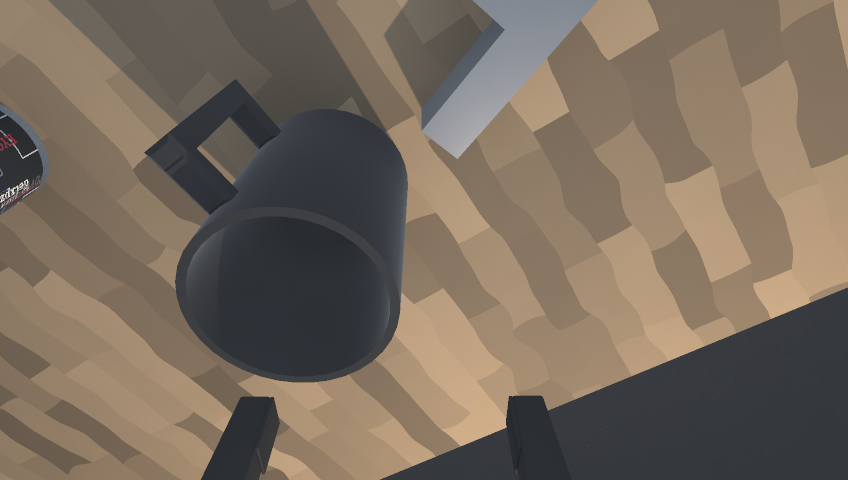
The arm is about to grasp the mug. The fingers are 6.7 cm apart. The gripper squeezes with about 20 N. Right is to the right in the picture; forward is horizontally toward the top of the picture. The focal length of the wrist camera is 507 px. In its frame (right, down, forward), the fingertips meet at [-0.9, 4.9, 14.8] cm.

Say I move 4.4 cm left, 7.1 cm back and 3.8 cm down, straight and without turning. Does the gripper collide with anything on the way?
No.

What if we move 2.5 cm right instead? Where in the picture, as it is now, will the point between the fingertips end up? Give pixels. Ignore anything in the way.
[477, 409]

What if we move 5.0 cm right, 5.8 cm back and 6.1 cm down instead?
[514, 387]

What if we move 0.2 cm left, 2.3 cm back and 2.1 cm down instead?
[392, 407]

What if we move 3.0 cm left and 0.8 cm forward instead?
[285, 390]

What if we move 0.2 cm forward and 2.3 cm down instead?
[395, 347]

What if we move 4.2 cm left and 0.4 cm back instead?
[250, 419]

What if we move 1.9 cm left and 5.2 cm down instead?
[350, 297]
